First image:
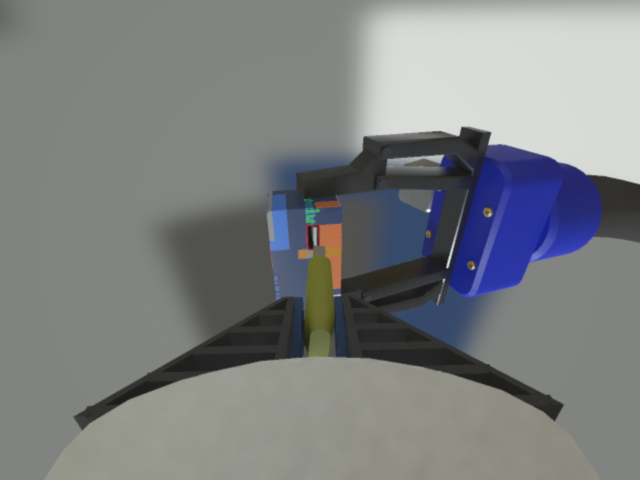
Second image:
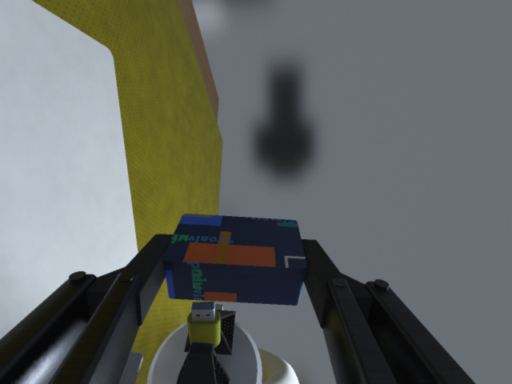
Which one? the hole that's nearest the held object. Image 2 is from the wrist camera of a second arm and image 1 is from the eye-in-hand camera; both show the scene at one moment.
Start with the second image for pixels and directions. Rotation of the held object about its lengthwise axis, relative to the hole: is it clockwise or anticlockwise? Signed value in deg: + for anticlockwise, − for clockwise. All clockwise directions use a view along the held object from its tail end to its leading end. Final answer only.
-6

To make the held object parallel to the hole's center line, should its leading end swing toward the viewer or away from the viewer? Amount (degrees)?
Away, 6°

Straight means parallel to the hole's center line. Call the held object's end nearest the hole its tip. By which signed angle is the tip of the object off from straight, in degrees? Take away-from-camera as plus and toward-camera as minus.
-6°

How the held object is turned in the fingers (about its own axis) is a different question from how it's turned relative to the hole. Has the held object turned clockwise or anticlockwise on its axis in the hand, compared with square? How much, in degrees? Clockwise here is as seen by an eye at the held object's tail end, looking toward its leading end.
Clockwise, 6°

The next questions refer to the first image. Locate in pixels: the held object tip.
(318, 258)

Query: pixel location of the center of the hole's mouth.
(313, 237)

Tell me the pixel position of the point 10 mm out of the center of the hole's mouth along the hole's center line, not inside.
(315, 248)

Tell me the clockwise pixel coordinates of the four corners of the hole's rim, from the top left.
(307, 225), (318, 225), (318, 248), (308, 249)

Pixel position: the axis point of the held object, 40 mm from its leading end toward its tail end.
(319, 333)

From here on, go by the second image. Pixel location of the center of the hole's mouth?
(206, 277)

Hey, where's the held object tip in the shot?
(203, 305)

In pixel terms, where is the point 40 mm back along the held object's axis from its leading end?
(205, 341)

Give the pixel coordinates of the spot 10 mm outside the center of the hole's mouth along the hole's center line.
(207, 291)

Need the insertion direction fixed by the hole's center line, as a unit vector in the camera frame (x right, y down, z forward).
[0.06, -0.87, -0.49]

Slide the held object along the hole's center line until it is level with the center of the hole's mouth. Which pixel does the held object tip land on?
(201, 276)

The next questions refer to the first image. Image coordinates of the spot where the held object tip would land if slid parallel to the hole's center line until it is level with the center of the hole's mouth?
(312, 232)

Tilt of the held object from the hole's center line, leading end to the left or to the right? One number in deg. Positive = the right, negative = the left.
6
